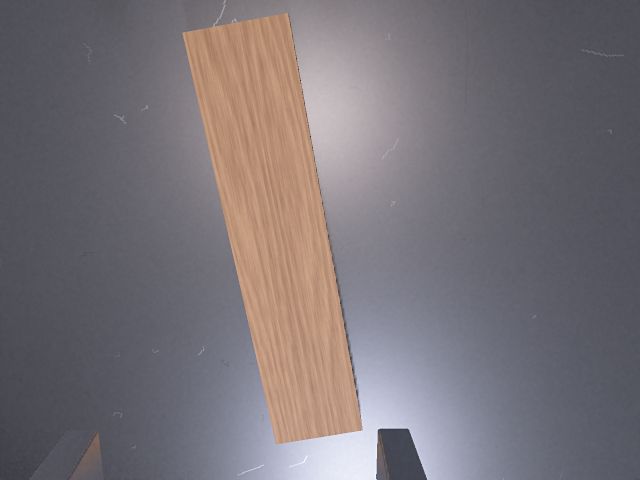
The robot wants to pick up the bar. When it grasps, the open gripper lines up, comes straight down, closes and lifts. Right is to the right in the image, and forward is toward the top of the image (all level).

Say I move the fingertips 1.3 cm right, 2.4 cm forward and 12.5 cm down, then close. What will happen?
It's held firmly, and lifts cleanly.
